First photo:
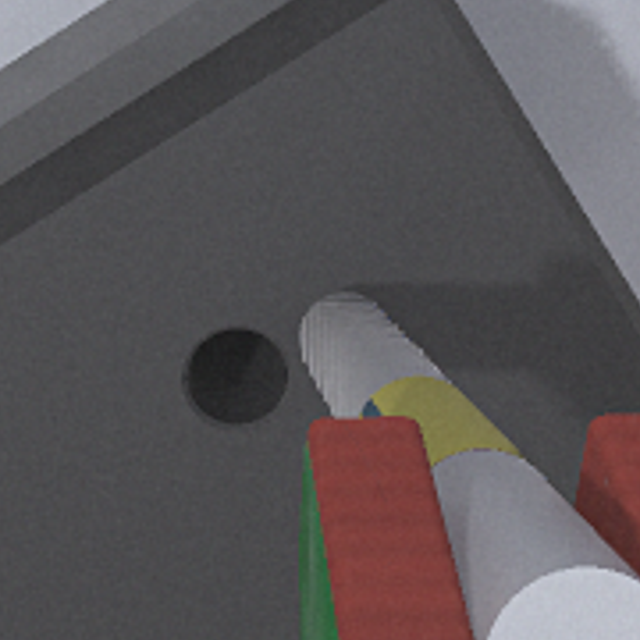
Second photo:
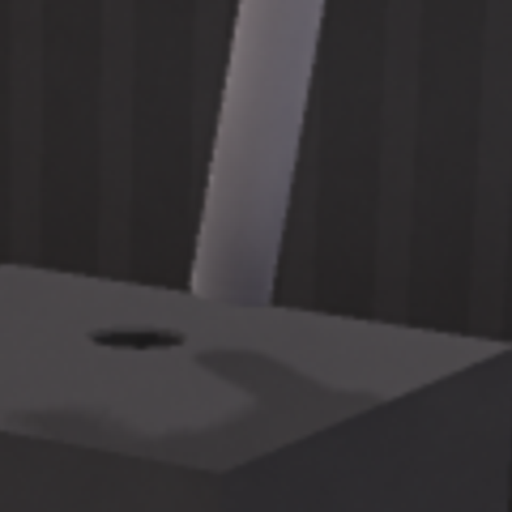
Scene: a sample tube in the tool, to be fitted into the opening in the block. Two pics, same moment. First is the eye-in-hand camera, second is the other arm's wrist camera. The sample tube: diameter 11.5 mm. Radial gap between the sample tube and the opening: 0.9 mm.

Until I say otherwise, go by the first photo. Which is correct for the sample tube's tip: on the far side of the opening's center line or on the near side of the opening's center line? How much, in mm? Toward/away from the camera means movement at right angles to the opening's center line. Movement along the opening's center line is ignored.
Near side, 4.8 mm
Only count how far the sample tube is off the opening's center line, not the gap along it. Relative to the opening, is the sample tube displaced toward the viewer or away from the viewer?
Toward the viewer
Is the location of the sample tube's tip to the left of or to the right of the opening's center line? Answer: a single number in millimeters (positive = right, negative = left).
14.5
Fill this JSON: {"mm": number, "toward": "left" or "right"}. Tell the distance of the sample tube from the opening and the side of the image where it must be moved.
{"mm": 14.5, "toward": "left"}
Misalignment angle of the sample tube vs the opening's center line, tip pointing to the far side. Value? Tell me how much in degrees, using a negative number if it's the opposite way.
9
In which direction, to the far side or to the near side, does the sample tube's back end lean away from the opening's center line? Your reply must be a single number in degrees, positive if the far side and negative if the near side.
-9
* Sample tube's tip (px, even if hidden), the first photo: (343, 337)
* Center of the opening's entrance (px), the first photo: (237, 379)
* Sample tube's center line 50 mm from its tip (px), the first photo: (421, 444)
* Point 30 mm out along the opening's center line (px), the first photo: (255, 481)
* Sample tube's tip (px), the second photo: (229, 299)
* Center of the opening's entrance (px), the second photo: (137, 337)
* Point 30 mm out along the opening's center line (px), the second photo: (141, 136)
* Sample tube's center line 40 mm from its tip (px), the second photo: (277, 26)
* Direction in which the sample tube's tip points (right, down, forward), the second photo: [-0.20, 0.97, 0.12]
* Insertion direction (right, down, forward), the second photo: [-0.07, 0.97, 0.22]
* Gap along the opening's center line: 7.9 mm
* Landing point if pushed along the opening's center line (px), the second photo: (227, 351)
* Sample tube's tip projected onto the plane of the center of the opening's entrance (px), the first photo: (335, 316)
